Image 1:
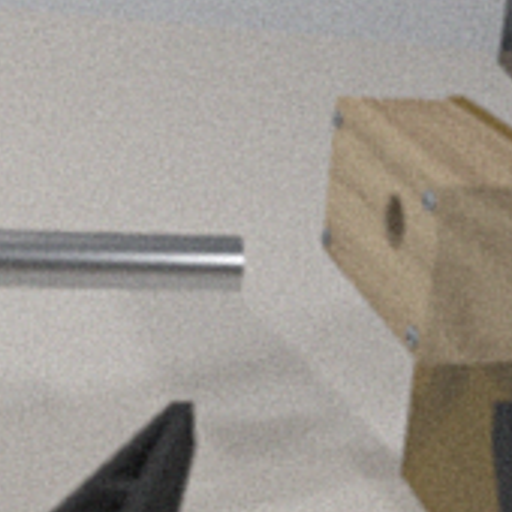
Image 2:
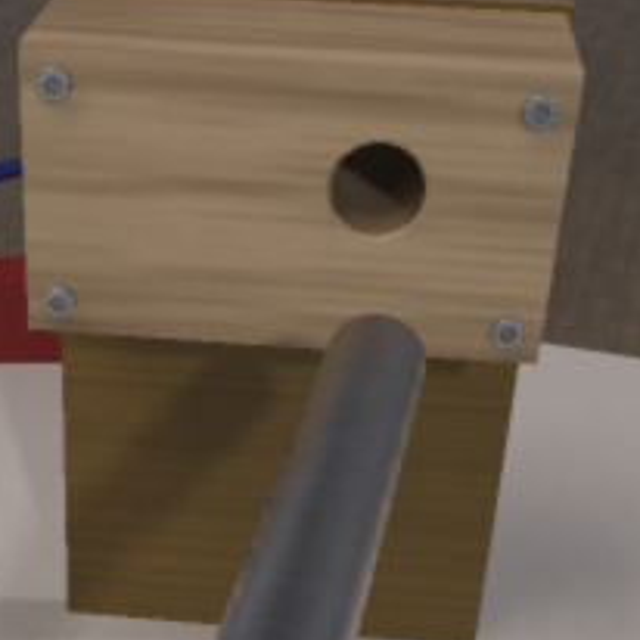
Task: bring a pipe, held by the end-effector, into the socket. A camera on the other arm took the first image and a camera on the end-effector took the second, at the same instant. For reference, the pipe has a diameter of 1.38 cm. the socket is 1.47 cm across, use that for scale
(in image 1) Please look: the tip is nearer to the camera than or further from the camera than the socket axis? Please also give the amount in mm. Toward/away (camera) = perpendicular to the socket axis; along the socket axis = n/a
Further, 2.0 mm

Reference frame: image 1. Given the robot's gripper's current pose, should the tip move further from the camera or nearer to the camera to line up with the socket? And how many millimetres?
Nearer, 2.0 mm

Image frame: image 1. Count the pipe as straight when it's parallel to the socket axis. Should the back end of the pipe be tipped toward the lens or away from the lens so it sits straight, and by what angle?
Toward the lens, 6°

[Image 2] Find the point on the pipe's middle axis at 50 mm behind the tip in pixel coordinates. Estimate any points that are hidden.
(315,548)

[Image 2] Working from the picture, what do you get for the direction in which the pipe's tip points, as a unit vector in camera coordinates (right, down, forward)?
[0.23, -0.56, 0.80]

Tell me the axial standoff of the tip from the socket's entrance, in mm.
40.1 mm

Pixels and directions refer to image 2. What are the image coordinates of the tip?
(375,360)

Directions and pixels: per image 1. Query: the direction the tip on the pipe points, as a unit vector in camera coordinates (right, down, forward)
[0.97, 0.00, 0.25]

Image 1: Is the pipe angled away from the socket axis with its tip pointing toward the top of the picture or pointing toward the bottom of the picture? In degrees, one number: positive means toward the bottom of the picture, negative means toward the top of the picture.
+2

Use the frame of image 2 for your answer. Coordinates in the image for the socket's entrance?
(377,191)

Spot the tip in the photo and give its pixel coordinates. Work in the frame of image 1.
(240,263)

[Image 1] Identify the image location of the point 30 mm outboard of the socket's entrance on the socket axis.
(280,224)

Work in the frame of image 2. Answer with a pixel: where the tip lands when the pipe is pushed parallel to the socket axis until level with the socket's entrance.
(380,251)

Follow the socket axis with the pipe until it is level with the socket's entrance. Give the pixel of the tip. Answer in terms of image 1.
(391,261)

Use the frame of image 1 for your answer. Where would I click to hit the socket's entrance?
(393,224)

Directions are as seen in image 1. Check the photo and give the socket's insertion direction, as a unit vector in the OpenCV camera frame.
[0.93, -0.04, 0.35]

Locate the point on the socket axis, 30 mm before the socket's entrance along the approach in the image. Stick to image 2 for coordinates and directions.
(373,265)

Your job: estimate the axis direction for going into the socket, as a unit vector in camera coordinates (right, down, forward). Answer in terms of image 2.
[0.12, -0.57, 0.81]

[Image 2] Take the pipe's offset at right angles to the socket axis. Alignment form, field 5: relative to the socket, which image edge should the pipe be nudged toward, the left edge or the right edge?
Left edge
